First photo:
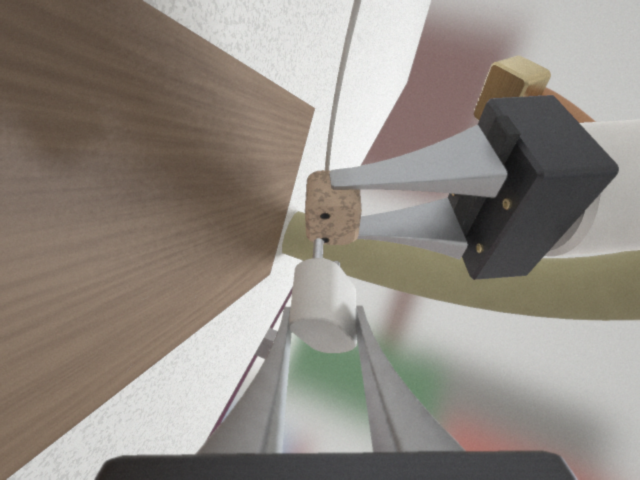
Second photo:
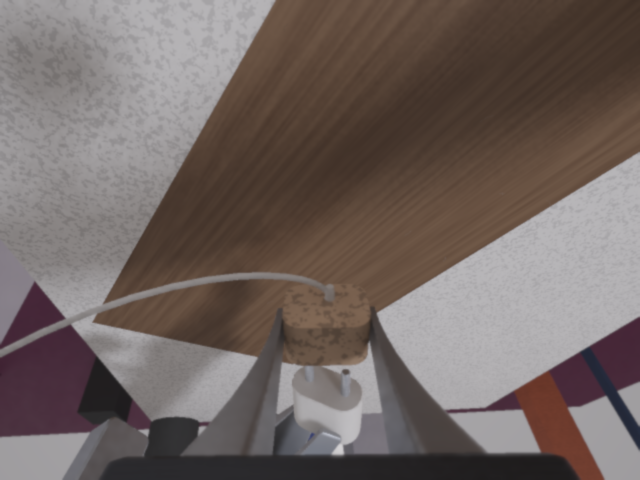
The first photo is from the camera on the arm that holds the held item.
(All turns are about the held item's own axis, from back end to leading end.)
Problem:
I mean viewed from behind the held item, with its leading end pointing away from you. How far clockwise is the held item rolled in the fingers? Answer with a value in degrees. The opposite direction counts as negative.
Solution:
-25.7

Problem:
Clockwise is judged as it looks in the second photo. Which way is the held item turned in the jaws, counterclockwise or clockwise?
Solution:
Clockwise

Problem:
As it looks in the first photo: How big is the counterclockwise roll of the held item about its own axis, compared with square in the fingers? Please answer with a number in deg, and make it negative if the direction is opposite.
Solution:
25.7

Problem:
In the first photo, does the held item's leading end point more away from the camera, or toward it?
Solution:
Away

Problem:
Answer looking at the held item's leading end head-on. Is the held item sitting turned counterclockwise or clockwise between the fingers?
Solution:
Clockwise
